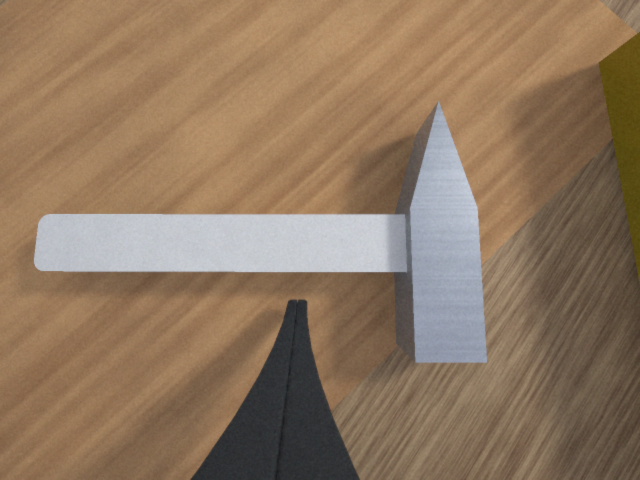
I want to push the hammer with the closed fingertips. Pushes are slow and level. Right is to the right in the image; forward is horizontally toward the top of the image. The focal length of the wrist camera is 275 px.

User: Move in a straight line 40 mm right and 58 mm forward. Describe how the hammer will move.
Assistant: It slides, and turns clockwise by about 55° (seen from above).
